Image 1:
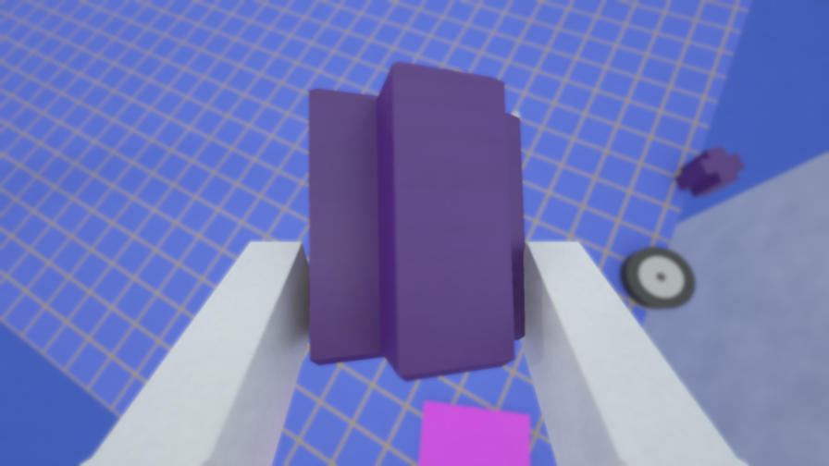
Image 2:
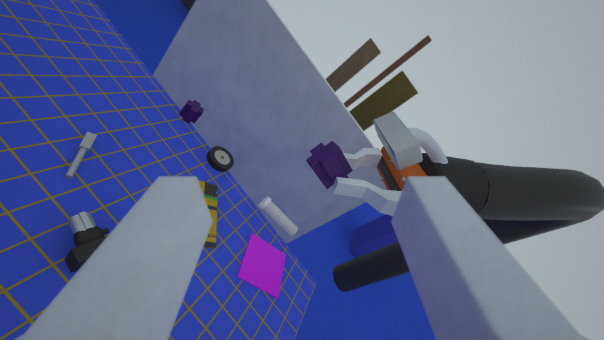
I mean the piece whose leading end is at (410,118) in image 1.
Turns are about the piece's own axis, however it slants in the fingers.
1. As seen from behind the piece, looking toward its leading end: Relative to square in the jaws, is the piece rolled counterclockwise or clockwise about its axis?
Clockwise

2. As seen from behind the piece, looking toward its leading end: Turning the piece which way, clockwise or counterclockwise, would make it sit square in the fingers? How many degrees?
18 degrees counterclockwise

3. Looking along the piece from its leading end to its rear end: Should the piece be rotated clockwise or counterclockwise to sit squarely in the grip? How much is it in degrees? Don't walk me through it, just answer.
18 degrees clockwise

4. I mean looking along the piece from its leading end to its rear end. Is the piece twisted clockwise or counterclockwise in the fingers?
Counterclockwise
